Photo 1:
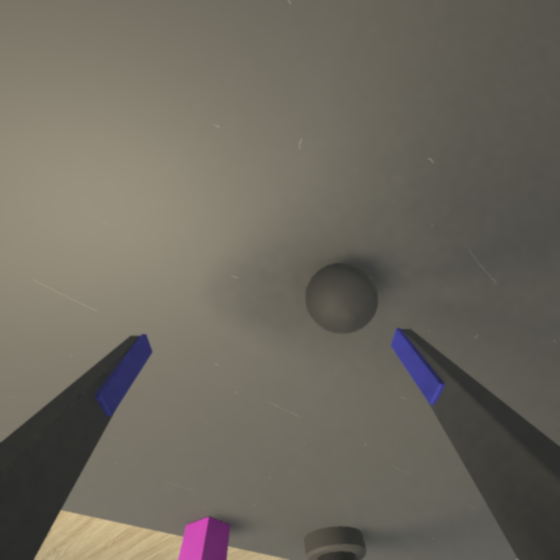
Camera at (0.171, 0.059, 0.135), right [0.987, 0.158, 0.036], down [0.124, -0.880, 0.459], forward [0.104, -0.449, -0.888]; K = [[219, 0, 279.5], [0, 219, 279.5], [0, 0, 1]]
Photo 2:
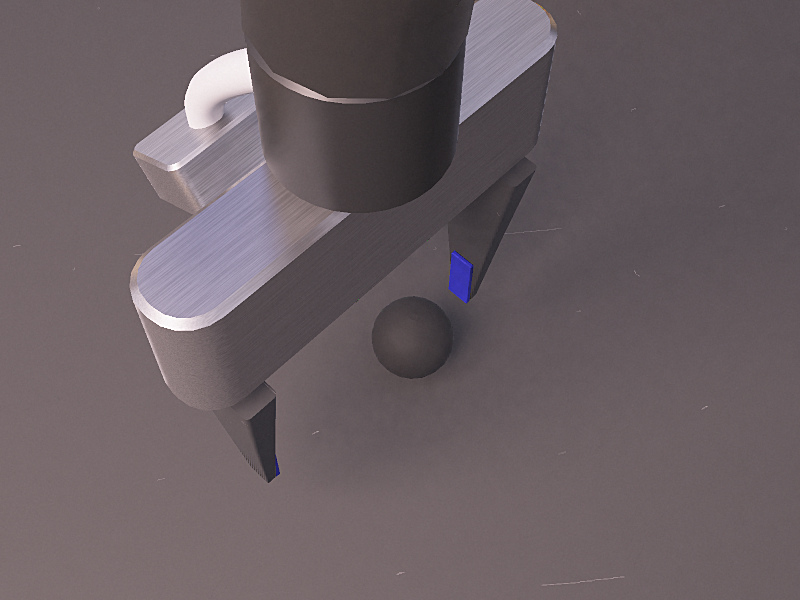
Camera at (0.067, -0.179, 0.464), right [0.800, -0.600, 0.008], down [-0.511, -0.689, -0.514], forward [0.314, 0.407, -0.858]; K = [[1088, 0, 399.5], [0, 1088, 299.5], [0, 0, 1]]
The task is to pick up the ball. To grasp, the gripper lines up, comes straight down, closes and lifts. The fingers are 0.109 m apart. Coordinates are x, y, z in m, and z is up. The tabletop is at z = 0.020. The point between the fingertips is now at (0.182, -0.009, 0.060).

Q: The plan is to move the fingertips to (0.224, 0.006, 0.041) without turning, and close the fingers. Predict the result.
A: It's held firmly, and lifts cleanly.

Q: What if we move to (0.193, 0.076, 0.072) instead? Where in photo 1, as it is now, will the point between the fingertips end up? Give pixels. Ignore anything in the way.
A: (376, 106)

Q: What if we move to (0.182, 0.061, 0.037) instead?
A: (298, 166)
